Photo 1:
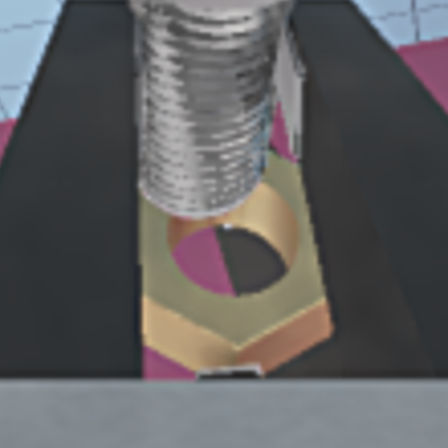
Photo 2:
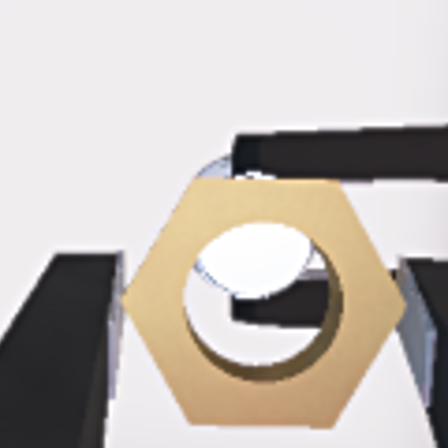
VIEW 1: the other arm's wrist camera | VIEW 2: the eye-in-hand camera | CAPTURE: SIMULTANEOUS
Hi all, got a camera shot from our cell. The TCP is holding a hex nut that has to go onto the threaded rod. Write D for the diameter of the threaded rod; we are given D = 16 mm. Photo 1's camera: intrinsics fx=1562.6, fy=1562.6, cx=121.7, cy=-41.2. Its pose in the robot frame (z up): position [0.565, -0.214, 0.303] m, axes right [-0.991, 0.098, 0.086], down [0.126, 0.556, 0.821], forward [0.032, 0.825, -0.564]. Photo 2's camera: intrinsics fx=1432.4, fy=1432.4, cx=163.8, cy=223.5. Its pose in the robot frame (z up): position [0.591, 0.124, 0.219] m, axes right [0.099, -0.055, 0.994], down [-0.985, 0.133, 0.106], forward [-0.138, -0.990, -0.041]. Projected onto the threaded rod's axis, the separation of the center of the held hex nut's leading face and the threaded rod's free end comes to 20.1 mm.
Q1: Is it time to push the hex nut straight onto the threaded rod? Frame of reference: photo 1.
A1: No. Move the hex nut 5 mm to the left. Then slide it straight on.
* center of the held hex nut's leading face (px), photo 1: (233, 234)
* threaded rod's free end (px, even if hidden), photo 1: (196, 157)
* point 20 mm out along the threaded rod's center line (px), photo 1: (190, 232)
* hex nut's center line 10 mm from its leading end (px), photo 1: (228, 269)
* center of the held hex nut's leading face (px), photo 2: (257, 292)
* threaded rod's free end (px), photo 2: (253, 237)
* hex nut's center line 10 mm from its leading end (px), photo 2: (261, 300)
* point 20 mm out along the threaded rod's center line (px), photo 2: (255, 245)
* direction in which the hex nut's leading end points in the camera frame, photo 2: [0.01, -0.04, 1.00]
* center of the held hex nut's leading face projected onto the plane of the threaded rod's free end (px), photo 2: (254, 279)
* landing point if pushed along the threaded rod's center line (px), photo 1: (243, 160)
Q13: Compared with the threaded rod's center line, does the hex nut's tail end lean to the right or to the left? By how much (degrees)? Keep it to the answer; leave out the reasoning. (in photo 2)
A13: right, 2 degrees
